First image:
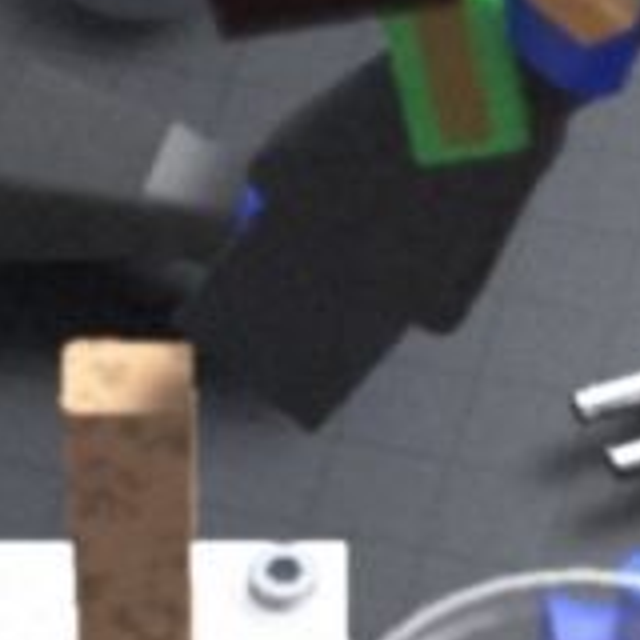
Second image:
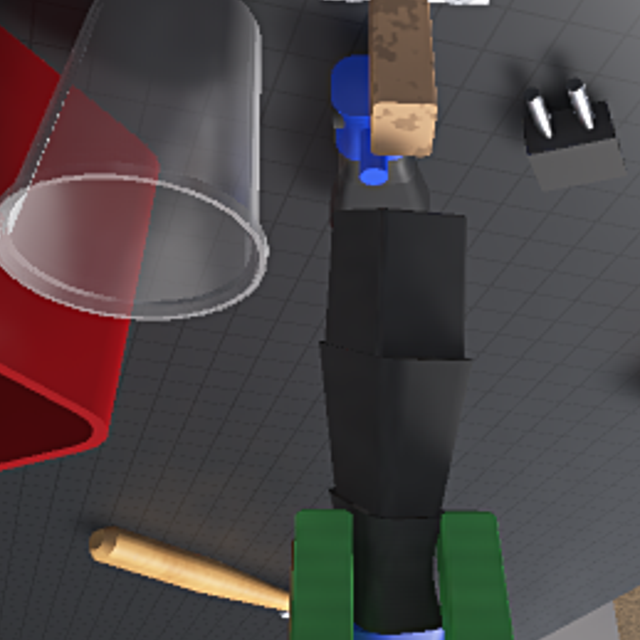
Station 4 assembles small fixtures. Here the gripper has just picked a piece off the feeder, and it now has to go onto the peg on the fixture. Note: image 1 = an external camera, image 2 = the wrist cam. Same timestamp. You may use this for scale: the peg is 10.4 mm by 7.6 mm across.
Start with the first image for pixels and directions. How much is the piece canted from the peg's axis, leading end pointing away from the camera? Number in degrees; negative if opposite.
3

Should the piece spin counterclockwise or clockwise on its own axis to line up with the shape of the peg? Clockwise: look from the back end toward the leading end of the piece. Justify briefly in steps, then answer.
Across its leading end, its midline runs from [195, 284] to [339, 398]
Matched to the peg, that would run from [187, 310] to [346, 372]
So it's rolled about 25° clockwise
Answer: counterclockwise

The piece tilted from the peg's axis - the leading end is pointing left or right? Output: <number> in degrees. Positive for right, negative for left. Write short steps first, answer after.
Leading end at [267, 341]
30 mm back along its center line: [465, 113]
If it were straight, that would be at [270, 63]
The difference has a component of 195.3 px right
At about 13.38 px/mm, that's 195.3 / 13.38 = 14.6 mm
Its back end leans asin(14.6 / 30) = 29° that way, so its leading end points left
Answer: -29

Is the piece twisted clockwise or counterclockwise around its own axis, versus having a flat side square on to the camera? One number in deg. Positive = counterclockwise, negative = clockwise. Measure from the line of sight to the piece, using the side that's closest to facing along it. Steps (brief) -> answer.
Across its leading end, its midline runs from [195, 284] to [339, 398]
Square to the camera, that would run from [198, 281] to [336, 401]
So it's rolled about 4° counterclockwise
Answer: 4

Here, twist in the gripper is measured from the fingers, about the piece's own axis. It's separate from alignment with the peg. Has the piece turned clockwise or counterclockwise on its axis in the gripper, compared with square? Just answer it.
clockwise

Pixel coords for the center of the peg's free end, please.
[128, 377]

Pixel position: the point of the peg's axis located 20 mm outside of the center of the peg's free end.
[122, 200]

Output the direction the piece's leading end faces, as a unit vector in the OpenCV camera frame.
[-0.52, 0.54, 0.66]

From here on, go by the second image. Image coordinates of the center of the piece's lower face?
[397, 212]

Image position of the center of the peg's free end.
[402, 130]

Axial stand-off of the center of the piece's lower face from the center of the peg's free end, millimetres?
4.3 mm

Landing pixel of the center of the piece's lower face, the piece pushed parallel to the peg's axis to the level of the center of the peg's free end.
[397, 183]

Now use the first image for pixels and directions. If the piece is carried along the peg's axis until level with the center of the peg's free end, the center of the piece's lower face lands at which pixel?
[267, 377]
